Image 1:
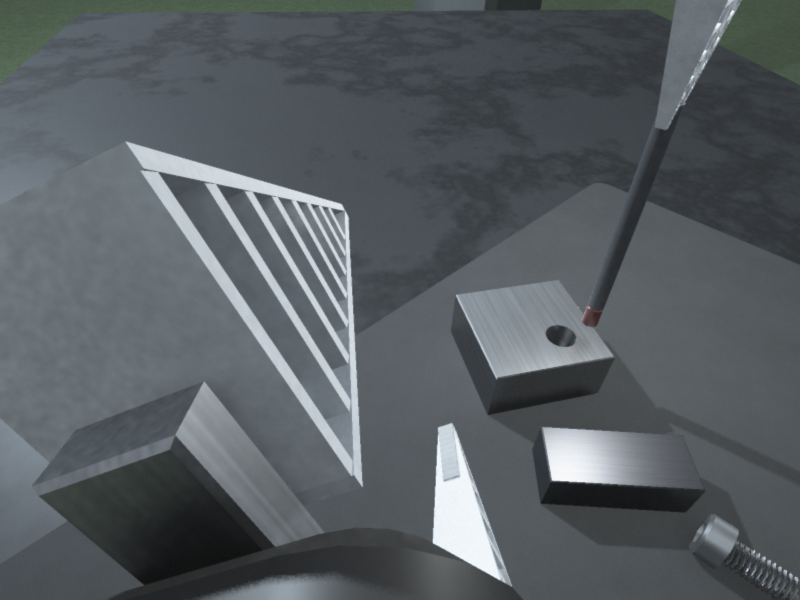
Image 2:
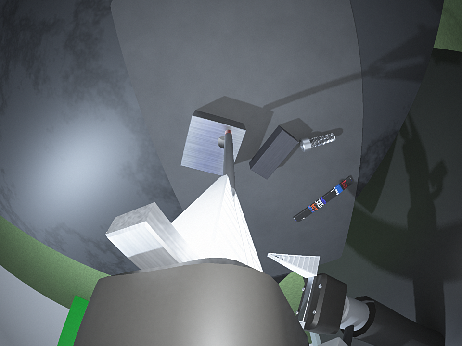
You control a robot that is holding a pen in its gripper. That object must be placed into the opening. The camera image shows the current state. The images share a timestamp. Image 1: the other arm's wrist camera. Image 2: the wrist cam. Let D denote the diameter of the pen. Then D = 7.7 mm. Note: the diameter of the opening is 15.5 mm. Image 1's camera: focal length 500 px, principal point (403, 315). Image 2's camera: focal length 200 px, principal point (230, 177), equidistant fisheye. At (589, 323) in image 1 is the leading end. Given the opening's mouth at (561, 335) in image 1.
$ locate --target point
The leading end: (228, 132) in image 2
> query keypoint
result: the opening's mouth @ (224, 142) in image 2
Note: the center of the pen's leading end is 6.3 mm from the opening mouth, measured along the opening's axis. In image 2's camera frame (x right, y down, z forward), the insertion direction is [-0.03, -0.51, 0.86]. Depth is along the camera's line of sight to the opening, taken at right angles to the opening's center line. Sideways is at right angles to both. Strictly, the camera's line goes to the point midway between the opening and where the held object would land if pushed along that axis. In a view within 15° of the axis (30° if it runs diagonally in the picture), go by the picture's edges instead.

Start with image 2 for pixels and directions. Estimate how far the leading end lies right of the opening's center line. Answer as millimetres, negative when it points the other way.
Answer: 4.8
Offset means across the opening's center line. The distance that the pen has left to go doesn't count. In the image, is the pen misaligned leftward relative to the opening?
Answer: No
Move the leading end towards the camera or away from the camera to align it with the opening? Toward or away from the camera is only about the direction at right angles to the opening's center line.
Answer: away
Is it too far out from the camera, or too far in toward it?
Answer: Too far in toward the camera, 12.9 mm.
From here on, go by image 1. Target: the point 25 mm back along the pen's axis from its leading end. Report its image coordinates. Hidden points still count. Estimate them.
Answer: (603, 284)
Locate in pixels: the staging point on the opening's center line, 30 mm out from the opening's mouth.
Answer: (577, 291)
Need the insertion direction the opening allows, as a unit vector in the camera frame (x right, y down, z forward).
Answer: [-0.03, 0.72, 0.69]
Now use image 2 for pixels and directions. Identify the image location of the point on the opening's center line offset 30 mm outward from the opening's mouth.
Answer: (224, 153)
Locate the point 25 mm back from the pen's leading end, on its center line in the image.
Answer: (228, 140)
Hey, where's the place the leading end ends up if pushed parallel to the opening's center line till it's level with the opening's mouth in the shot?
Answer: (228, 130)
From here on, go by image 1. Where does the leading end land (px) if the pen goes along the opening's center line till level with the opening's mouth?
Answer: (585, 332)
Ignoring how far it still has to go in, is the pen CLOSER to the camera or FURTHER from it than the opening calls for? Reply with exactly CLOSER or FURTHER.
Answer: FURTHER
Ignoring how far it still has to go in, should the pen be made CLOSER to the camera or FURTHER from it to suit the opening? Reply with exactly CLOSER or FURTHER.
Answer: CLOSER
